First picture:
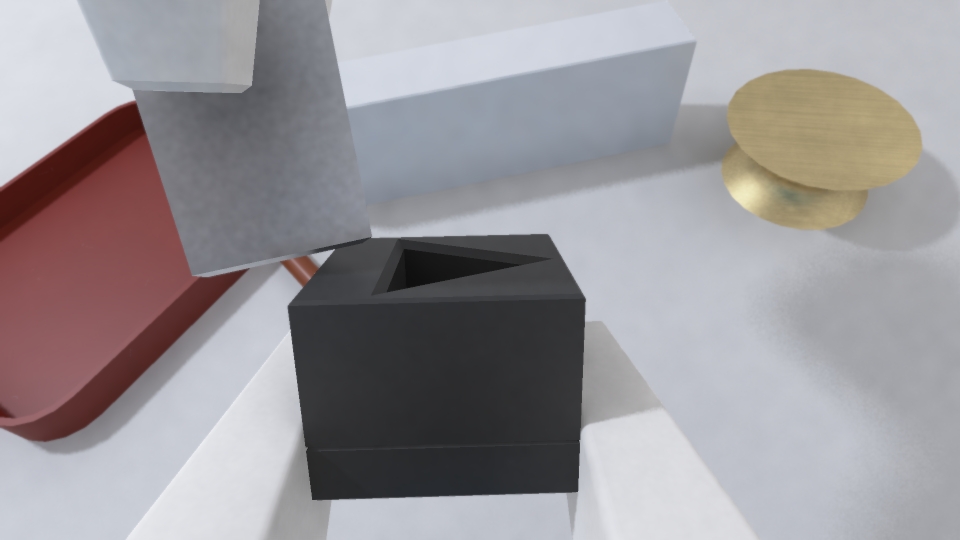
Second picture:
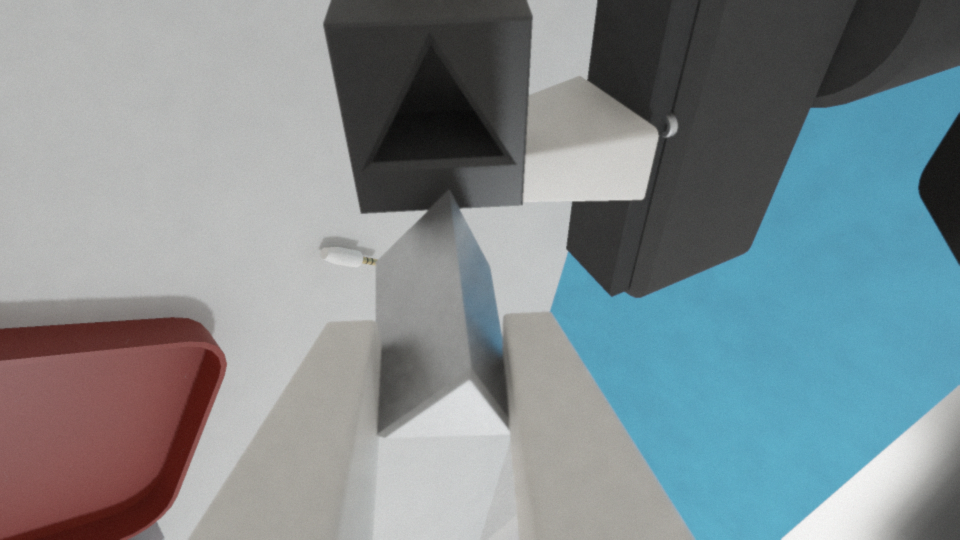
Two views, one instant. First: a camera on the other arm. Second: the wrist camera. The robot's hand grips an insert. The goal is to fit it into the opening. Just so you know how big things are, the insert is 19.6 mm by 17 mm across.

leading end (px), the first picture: [285, 248]
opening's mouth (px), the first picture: [442, 261]
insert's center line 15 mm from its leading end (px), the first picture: [253, 123]
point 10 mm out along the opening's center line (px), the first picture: [439, 178]
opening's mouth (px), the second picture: [436, 128]
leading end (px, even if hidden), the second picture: [438, 238]
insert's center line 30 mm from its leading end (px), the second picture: [454, 406]
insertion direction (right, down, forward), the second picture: [-0.07, -0.69, 0.72]
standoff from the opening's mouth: 0.18 cm
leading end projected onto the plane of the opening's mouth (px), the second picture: [438, 231]
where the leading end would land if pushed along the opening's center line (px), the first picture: [287, 262]
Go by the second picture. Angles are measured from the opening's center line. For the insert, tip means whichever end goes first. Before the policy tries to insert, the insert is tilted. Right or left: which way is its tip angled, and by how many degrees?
Left, 3 degrees
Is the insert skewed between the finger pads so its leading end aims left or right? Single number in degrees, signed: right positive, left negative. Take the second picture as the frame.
-4
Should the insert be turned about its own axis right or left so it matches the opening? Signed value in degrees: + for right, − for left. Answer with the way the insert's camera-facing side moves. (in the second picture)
-11
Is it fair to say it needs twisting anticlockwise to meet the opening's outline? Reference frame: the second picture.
Yes
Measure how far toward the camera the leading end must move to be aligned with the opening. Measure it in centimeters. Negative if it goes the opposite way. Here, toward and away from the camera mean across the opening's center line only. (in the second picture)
1.90
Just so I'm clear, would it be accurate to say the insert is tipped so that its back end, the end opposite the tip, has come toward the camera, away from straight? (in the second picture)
No
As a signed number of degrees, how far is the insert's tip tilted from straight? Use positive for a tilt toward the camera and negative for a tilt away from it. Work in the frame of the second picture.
+6°
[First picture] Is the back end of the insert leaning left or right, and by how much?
Left, 7°
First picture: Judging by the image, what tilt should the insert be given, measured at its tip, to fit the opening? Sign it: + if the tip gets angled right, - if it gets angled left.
-7°
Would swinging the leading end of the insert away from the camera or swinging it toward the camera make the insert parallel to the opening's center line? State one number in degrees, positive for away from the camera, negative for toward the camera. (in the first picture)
-1
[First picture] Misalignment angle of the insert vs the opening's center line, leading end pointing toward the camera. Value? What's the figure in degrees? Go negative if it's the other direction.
-1
